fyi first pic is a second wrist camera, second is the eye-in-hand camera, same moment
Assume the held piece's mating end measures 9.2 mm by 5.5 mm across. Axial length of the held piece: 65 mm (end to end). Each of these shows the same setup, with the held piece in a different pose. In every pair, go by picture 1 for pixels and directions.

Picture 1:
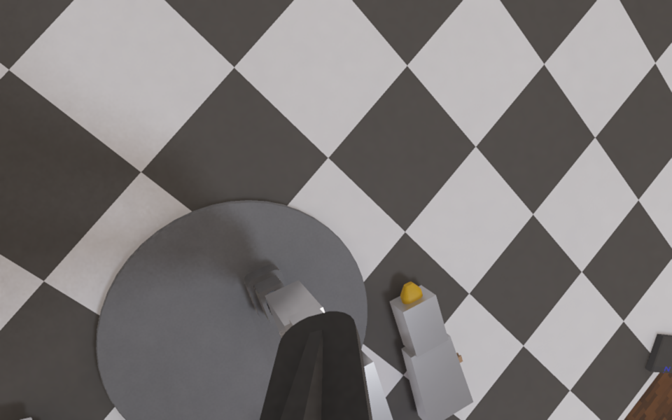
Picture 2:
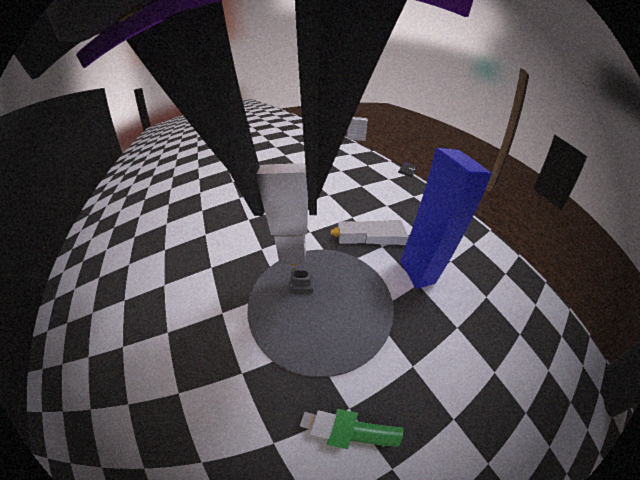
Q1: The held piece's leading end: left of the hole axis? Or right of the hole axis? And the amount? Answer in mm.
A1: Right, 0.4 mm

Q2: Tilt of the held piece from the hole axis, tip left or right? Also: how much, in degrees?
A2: 0 degrees

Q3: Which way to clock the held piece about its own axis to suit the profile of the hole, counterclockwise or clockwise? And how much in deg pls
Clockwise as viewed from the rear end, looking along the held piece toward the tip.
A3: 0 degrees

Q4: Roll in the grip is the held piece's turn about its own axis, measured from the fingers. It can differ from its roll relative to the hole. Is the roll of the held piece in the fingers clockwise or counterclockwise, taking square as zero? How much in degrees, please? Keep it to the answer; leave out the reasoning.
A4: 0 degrees
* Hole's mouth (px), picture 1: (276, 303)

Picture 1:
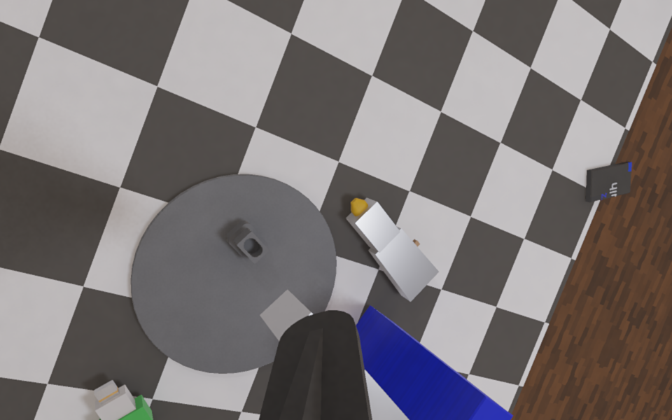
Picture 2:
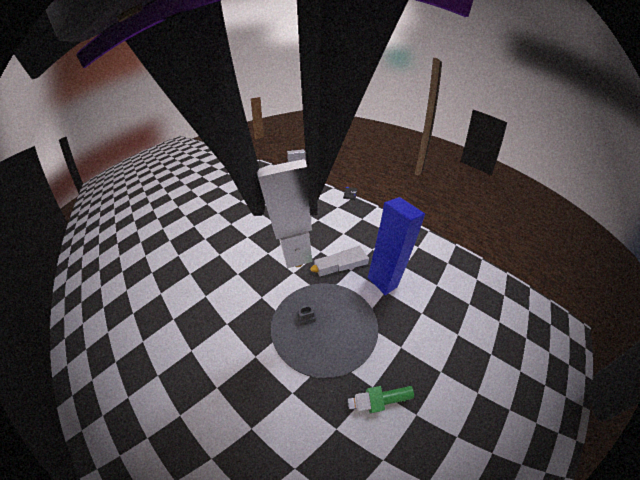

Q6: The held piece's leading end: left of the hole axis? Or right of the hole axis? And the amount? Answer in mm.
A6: Left, 8.6 mm

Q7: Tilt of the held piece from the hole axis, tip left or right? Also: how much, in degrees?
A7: Right, 1 degree

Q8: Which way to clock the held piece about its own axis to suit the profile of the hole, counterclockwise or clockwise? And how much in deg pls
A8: Counterclockwise, 2 degrees

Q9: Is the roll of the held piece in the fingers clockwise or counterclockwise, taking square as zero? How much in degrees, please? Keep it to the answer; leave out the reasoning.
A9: Counterclockwise, 18 degrees
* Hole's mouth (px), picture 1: (253, 247)
